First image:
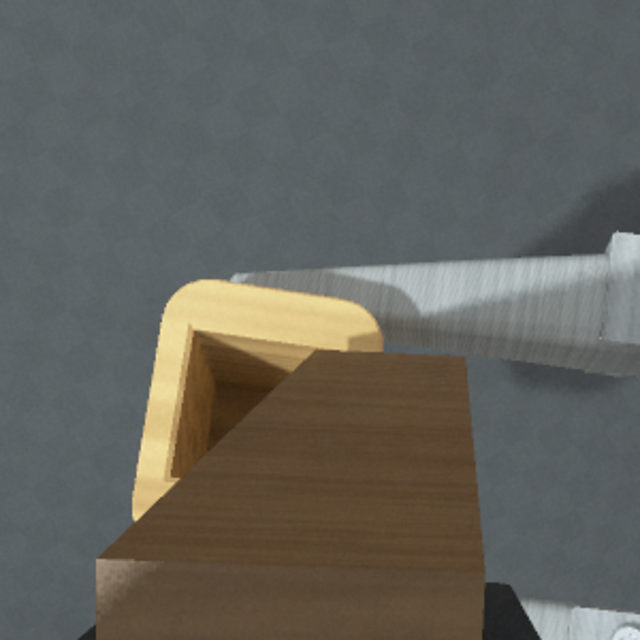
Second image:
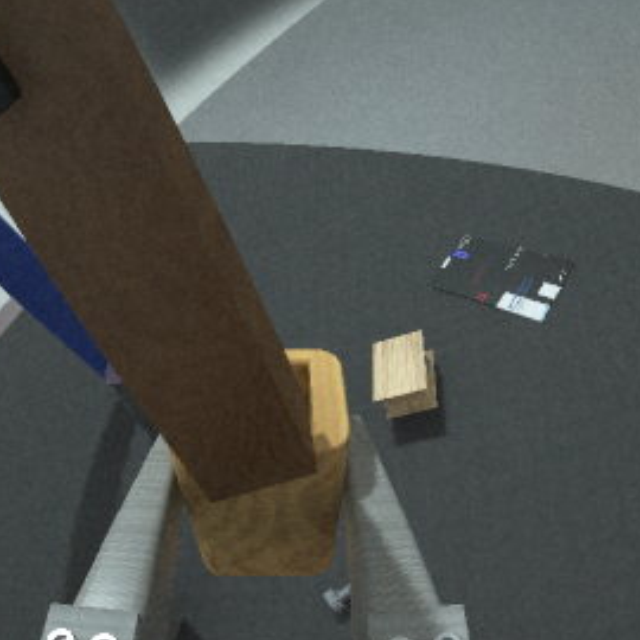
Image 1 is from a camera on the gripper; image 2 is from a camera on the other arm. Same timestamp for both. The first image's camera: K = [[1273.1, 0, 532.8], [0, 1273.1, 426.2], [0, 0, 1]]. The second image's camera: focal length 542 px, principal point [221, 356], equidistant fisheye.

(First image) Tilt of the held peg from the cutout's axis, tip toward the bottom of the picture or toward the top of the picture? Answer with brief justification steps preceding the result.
Tip at [388, 426]
50 mm back along its center line: [362, 507]
If it were straight, that would be at [420, 357]
The difference has a component of 147.6 px toward the bottom of the picture
At about 9.97 px/mm, that's 147.6 / 9.97 = 14.8 mm
Its rear end leans asin(14.8 / 50) = 17° that way, so its tip points toward the top of the picture
Final answer: up

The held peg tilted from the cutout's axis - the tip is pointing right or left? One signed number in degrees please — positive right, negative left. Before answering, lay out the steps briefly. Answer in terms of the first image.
Tip at [388, 426]
50 mm back along its center line: [362, 507]
If it were straight, that would be at [420, 357]
The difference has a component of 53.1 px left
At about 10.11 px/mm, that's 53.1 / 10.11 = 5.3 mm
Its rear end leans asin(5.3 / 50) = 6° that way, so its tip points right
Final answer: 6

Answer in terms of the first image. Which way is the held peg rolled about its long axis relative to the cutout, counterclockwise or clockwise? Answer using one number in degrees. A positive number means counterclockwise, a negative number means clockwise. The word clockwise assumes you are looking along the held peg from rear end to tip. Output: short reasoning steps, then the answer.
Across its tip, its midline runs from [313, 423] to [462, 429]
Matched to the cutout, that would run from [314, 416] to [461, 436]
So it's rolled about 6° counterclockwise
Final answer: 6

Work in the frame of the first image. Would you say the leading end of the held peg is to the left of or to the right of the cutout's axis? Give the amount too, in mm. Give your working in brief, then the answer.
Tip at [388, 426], cutout at [258, 412]
Gap along the axis ≈ 5.1 mm
Pushed straight in, it lands at [385, 431]
Its miss has a component of 127.8 px right
Scale that way ≈ 7.21 px/mm
Offset = 127.8 / 7.21 = 17.7 mm
Final answer: 17.7 mm right

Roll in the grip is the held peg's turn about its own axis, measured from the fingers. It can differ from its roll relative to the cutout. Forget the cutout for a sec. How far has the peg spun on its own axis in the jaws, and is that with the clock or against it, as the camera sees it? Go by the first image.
3 degrees against the clock

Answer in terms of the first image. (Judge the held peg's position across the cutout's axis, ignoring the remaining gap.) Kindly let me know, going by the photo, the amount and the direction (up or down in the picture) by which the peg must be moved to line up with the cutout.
Up, 2.3 mm

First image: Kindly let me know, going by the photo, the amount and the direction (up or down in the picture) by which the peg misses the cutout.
Down, 2.3 mm
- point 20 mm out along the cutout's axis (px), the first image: [252, 388]
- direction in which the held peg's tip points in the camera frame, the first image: [-0.06, -0.16, 0.98]
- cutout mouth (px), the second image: [263, 395]
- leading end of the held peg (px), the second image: [260, 447]
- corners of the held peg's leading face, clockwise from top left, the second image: [211, 425], [304, 395], [318, 472], [211, 503]
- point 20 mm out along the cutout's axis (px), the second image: [258, 325]
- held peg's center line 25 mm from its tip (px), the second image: [205, 350]
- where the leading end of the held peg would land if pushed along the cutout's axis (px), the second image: [261, 462]

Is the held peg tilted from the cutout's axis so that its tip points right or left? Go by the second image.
right

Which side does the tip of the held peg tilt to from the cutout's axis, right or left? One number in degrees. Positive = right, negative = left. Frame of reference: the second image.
17
